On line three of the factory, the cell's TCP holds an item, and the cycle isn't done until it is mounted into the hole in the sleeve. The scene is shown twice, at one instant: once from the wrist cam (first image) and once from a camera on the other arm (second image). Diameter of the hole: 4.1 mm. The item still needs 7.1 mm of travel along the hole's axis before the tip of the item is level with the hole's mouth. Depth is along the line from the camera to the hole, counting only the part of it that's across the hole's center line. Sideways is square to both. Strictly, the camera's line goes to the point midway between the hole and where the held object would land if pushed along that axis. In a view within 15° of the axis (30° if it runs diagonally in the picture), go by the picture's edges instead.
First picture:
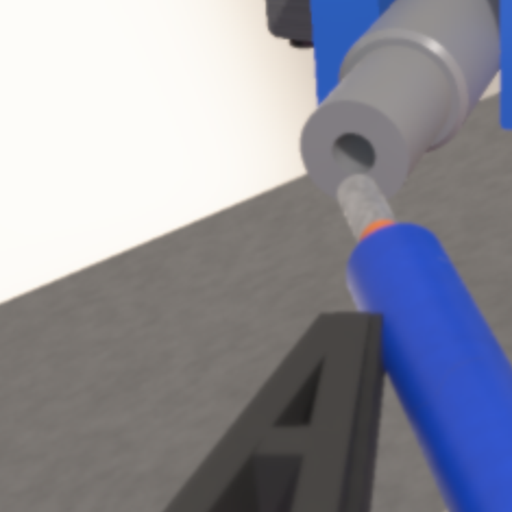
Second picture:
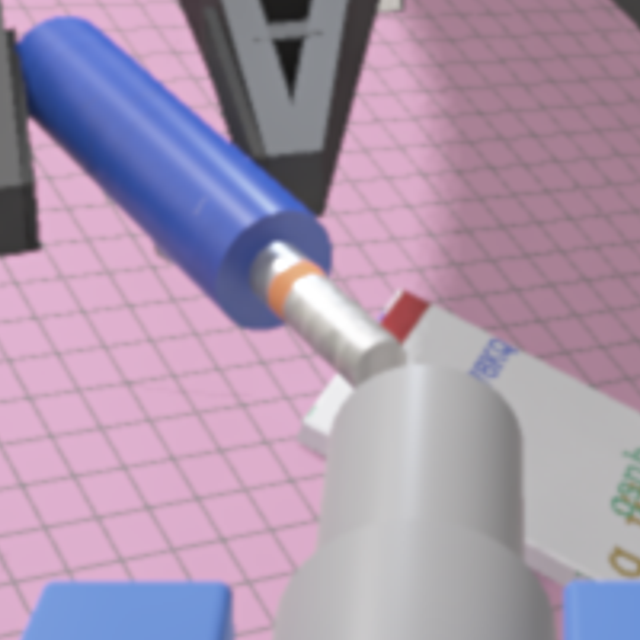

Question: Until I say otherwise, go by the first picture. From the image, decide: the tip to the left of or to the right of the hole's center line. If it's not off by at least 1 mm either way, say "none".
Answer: right

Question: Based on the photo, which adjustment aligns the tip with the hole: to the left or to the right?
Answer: left

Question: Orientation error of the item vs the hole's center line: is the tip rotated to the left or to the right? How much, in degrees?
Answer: left, 27.1 deg

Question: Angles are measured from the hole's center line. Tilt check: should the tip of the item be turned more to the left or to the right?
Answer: right
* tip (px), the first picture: [357, 192]
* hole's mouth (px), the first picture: [353, 153]
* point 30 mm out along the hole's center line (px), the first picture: [215, 327]
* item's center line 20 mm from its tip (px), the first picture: [421, 317]
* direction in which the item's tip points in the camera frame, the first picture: [-0.31, -0.40, 0.86]
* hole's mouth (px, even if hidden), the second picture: [425, 447]
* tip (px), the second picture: [380, 369]
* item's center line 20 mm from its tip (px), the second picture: [223, 221]
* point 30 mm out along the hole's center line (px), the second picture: [441, 163]
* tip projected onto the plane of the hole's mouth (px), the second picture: [373, 448]
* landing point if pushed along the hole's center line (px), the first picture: [383, 157]
